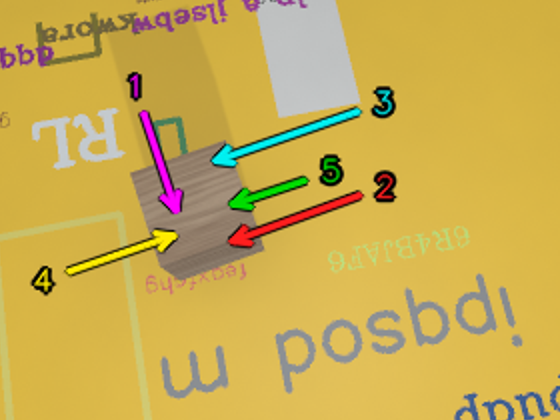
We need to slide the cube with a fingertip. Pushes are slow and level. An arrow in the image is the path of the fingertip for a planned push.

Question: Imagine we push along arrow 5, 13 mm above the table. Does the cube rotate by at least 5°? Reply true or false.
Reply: false
